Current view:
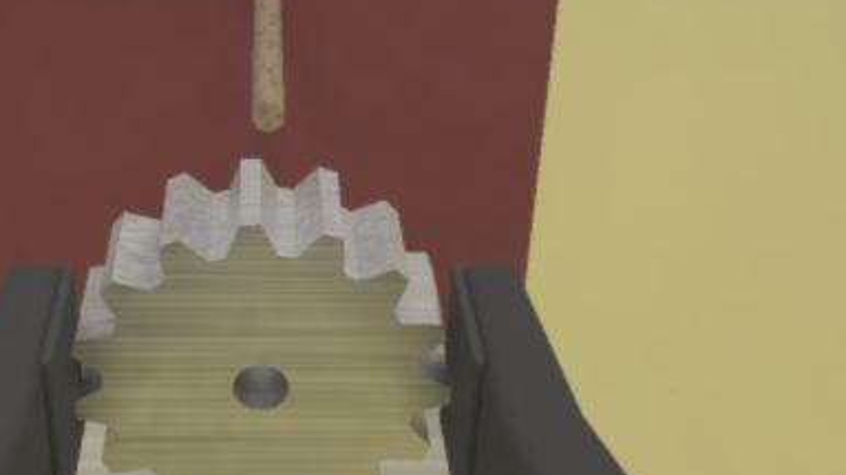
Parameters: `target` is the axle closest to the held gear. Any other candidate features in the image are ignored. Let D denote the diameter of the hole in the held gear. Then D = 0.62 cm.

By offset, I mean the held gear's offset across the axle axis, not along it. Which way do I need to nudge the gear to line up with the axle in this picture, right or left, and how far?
Right, 1 mm
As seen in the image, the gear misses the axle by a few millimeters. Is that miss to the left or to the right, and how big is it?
To the left, 1 mm
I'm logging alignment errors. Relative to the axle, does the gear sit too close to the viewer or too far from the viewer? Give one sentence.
It sits too close to the viewer.
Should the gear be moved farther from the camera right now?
Yes
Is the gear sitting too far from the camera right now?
No
